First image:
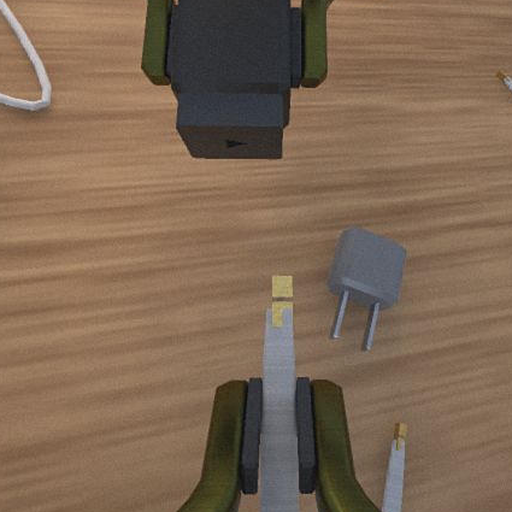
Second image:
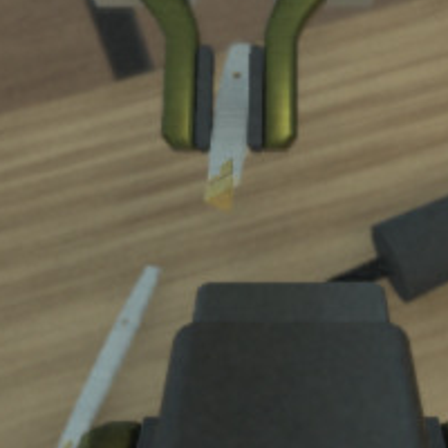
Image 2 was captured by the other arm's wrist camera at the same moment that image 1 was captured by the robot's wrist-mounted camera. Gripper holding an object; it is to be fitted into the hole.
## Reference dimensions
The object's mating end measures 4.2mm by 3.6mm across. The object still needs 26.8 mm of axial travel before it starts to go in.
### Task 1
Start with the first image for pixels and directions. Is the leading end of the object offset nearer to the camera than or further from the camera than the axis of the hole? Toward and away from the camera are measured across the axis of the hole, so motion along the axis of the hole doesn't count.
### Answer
nearer
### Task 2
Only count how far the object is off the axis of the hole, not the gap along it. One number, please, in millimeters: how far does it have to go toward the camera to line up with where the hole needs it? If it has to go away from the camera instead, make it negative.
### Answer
-4.2 mm
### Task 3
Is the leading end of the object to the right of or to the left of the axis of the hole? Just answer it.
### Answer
right
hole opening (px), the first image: (233, 144)
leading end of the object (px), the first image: (279, 276)
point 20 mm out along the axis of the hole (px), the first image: (229, 241)
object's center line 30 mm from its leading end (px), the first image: (278, 462)
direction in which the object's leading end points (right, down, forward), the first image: [-0.01, -0.96, 0.28]
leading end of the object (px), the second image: (221, 200)
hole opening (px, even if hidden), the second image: (291, 356)
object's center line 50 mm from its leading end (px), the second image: (239, 68)
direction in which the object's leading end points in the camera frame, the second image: [0.01, 0.34, -0.94]
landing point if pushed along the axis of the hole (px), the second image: (202, 329)
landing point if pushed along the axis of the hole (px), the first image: (280, 138)
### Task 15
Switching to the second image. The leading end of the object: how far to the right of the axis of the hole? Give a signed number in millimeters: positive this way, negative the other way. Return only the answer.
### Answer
-9.8
